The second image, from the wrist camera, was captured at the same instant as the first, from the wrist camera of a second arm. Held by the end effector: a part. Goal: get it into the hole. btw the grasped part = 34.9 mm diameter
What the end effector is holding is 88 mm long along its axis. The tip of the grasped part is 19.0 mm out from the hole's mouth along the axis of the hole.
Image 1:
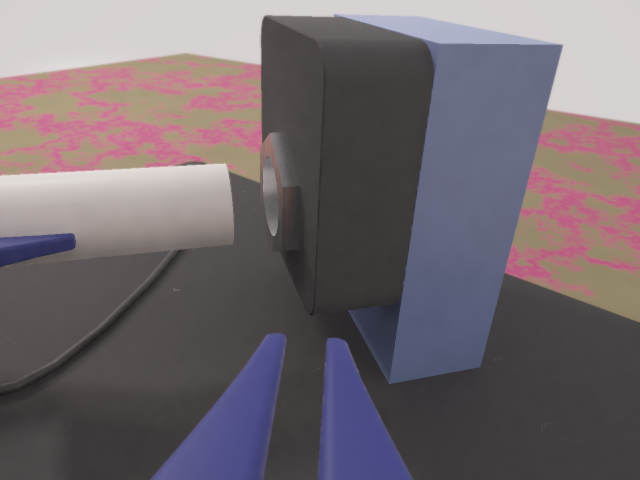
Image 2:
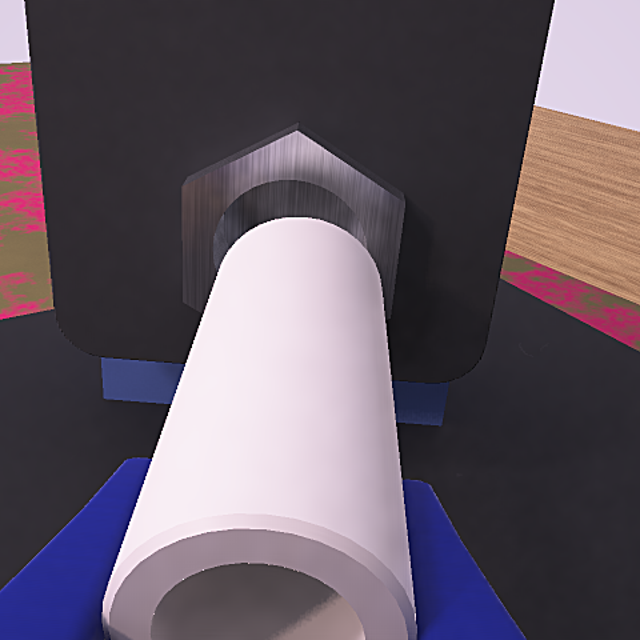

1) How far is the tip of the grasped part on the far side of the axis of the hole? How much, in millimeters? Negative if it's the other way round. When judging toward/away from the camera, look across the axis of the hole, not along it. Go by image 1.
-2.4
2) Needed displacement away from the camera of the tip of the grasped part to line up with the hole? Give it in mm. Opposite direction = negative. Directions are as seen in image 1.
2.4
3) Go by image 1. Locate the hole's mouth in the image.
(270, 196)
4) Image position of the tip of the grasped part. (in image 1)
(228, 204)
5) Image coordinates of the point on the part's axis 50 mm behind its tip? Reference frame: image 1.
(104, 213)
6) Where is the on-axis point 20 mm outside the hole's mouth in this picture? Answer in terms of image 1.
(224, 199)
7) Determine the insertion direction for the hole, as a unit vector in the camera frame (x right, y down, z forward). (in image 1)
[0.96, -0.10, 0.27]
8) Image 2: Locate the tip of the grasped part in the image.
(298, 295)
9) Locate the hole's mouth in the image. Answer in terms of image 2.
(289, 254)
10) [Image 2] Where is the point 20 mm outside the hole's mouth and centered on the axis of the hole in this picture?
(283, 291)
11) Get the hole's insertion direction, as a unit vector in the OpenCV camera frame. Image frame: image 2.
[0.05, -0.46, 0.89]
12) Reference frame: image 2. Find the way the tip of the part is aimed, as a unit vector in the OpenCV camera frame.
[0.05, -0.46, 0.89]
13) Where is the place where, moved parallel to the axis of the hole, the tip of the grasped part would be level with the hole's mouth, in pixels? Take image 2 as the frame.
(302, 260)
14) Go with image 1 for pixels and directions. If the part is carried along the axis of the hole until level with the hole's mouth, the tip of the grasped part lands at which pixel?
(271, 201)
